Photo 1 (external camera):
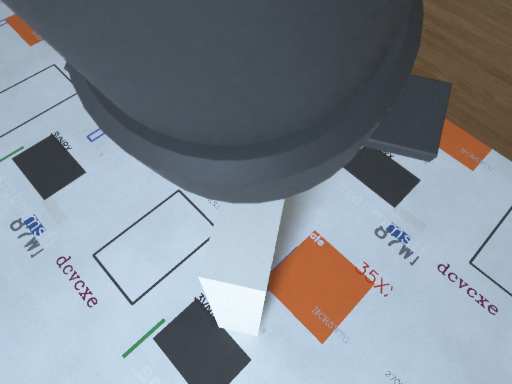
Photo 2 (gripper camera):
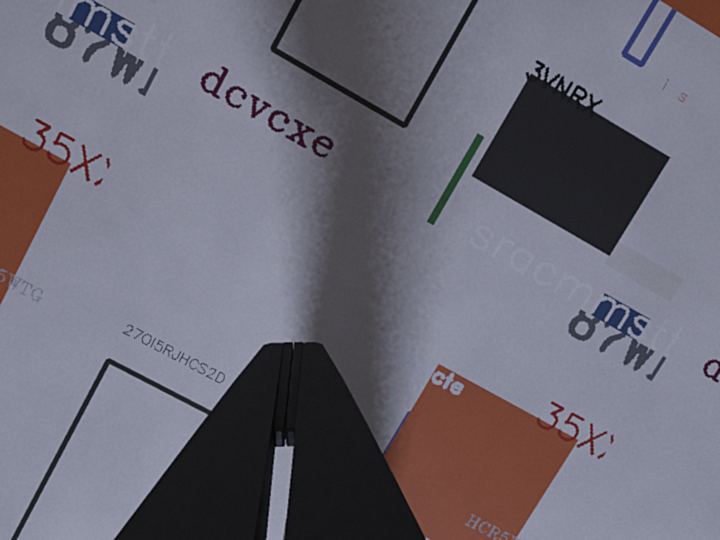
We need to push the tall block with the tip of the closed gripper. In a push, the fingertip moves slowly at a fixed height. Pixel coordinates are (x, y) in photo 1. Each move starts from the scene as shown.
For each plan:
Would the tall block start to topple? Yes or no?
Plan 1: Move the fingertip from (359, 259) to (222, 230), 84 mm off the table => Yes
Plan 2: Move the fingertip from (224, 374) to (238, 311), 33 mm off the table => No
